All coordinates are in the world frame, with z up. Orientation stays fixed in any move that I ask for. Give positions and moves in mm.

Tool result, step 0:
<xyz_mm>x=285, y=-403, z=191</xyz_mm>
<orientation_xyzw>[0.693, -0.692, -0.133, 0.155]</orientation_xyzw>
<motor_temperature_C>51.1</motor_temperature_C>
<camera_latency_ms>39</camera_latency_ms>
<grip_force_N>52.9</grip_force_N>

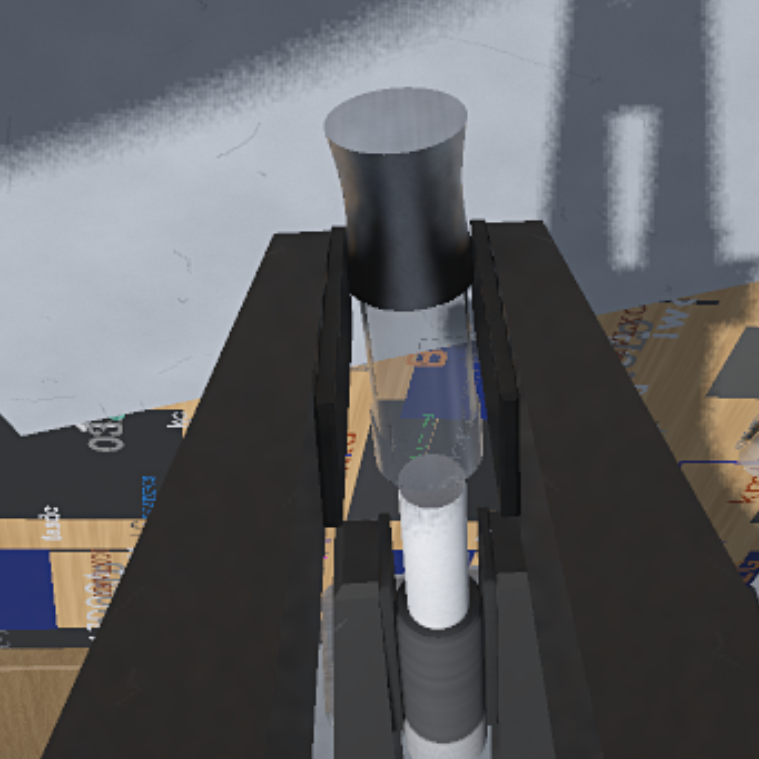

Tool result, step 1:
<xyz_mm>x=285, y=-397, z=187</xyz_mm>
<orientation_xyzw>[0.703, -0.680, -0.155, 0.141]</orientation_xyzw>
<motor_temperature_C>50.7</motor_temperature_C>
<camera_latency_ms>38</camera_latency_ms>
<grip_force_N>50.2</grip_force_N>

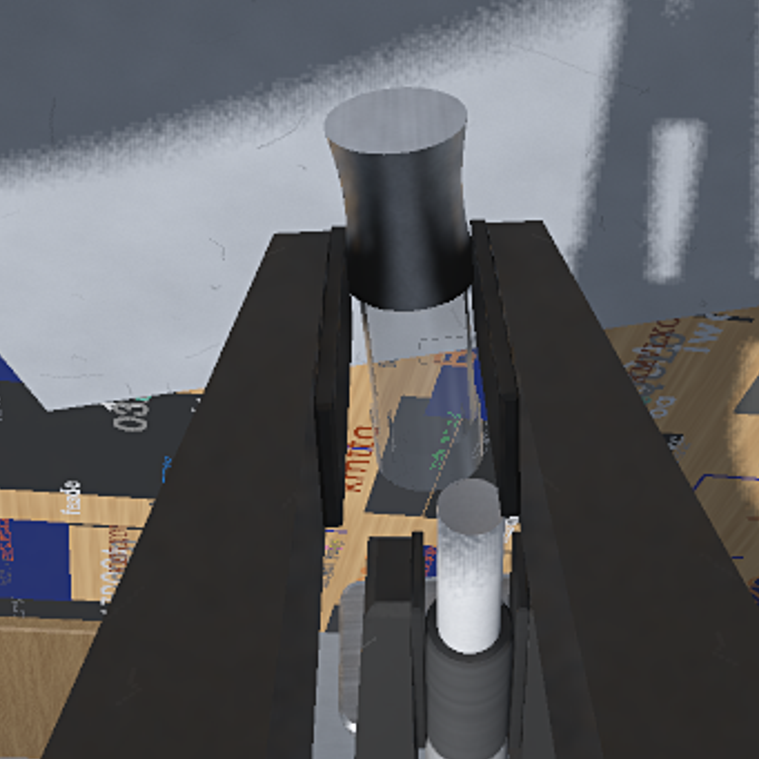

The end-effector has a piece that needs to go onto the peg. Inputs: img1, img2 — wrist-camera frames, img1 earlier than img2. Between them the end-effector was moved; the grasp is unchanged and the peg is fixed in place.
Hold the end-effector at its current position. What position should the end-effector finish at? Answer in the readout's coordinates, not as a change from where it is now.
x=285, y=-397, z=187
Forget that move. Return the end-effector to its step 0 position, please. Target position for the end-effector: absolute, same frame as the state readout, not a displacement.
x=285, y=-403, z=191
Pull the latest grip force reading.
50.2 N
